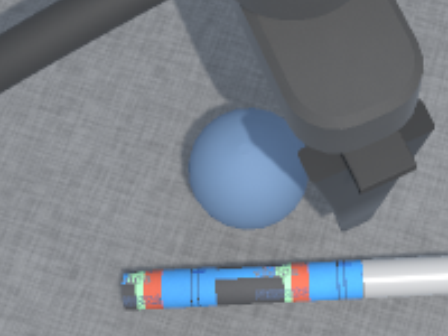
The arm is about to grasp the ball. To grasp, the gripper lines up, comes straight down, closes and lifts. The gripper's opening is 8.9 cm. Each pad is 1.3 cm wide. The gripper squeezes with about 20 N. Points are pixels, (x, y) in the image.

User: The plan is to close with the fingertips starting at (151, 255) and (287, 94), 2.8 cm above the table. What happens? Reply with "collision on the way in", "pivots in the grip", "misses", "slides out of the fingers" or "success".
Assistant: success
